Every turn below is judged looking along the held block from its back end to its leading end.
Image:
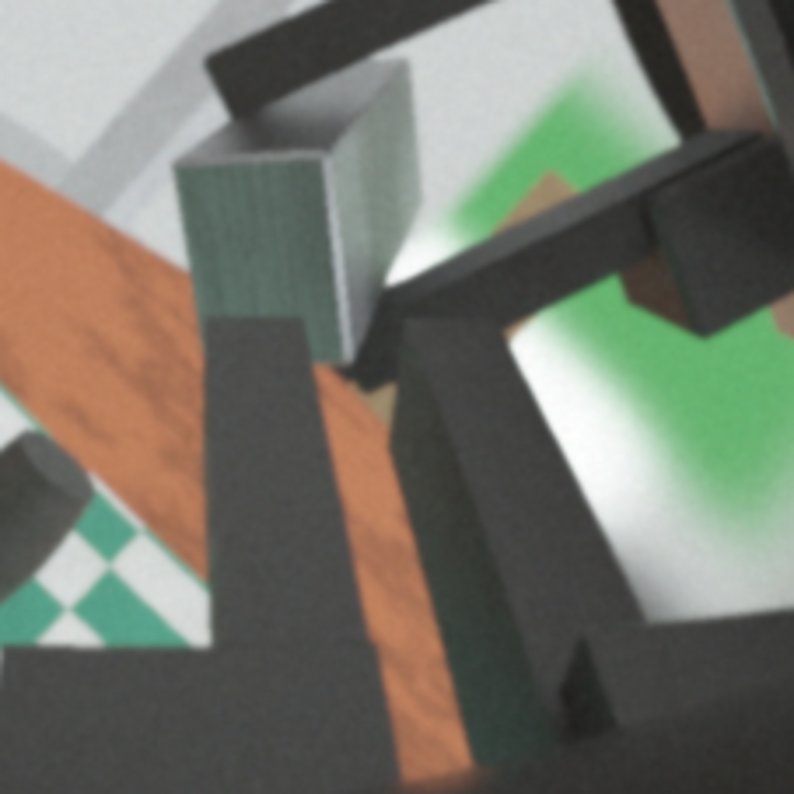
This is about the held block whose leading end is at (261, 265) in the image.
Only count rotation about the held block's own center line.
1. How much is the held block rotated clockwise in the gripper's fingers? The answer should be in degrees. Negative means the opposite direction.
-20
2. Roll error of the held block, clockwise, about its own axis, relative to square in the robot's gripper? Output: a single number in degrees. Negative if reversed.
-20
